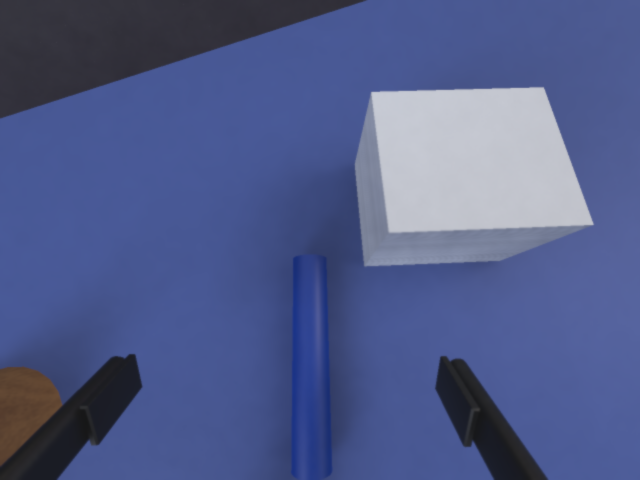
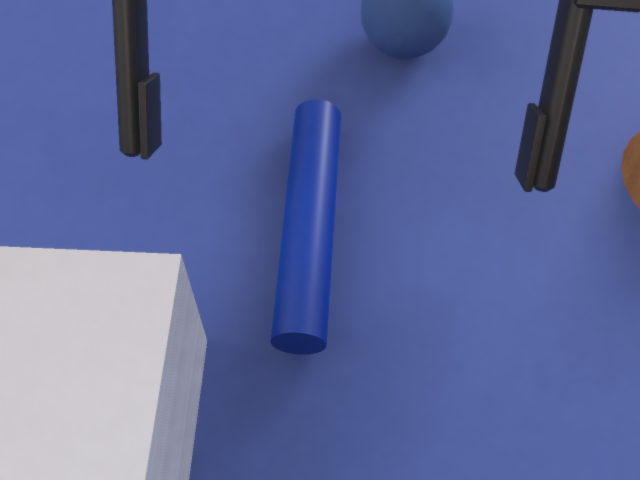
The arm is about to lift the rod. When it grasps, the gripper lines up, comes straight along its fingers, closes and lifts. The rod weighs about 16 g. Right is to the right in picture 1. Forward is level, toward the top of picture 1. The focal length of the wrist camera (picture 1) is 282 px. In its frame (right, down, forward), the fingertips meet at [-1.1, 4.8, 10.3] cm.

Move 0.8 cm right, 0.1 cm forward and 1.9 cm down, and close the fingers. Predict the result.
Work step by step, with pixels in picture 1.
Open fingertips: [184, 361] and [436, 363]
Their height above the table: 1.1 cm
Way in: clear.
The fingers overlap it by 1.1 cm from their tips.
Width at the pads: 1.5 cm
Once gripped, the pads press on it head-on.
Weight: about 16 g
Center of mass: [310, 353]
The pads can hold that.
Answer: It's held firmly, and lifts cleanly.
